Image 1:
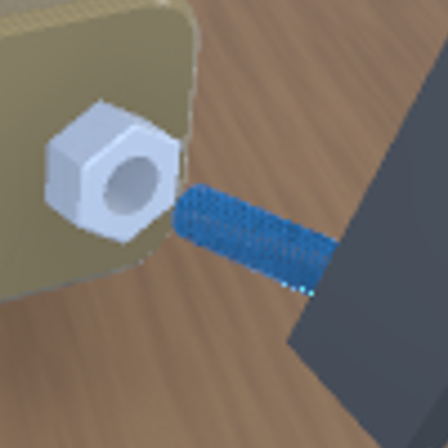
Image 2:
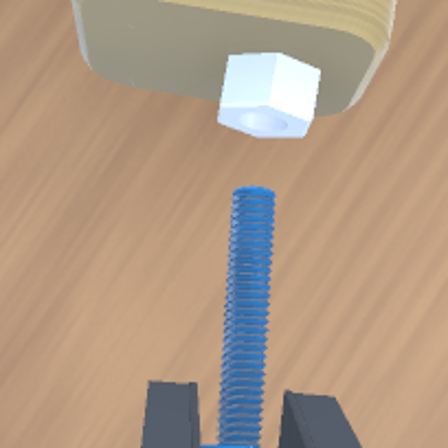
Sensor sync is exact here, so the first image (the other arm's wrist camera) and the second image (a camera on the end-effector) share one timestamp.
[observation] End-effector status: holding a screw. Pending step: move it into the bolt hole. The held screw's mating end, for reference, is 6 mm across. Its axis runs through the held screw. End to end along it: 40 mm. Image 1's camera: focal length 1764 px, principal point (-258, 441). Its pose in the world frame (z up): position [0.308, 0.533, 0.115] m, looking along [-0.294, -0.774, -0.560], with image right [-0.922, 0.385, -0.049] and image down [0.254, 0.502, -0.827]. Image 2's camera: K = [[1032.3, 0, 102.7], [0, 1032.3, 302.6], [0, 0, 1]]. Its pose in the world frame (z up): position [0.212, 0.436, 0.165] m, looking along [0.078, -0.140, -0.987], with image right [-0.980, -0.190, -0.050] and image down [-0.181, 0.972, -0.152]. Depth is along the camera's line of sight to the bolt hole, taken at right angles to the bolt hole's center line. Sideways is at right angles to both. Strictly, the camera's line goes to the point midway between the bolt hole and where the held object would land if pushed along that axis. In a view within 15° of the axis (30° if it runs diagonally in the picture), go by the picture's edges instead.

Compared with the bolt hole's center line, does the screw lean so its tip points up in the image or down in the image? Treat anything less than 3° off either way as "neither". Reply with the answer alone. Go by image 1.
down
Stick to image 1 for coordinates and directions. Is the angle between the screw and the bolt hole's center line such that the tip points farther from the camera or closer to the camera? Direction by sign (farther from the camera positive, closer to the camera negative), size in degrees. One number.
-1.4
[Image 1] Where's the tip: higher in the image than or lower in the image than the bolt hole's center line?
higher
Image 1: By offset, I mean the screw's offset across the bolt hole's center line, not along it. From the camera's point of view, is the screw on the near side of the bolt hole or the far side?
The near side.
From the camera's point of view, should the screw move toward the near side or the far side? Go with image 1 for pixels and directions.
Toward the far side.
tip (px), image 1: (192, 210)
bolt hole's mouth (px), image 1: (131, 186)
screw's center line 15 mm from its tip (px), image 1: (297, 257)
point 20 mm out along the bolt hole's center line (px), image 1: (243, 264)
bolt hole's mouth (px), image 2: (263, 122)
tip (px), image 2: (254, 193)
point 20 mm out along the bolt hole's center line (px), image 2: (237, 263)
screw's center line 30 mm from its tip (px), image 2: (240, 415)
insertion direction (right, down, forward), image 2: [0.19, -0.97, 0.14]
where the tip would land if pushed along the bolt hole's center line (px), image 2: (267, 118)
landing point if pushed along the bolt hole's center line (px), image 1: (135, 171)
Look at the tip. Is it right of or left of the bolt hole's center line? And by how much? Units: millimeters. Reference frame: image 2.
right, 0.5 mm
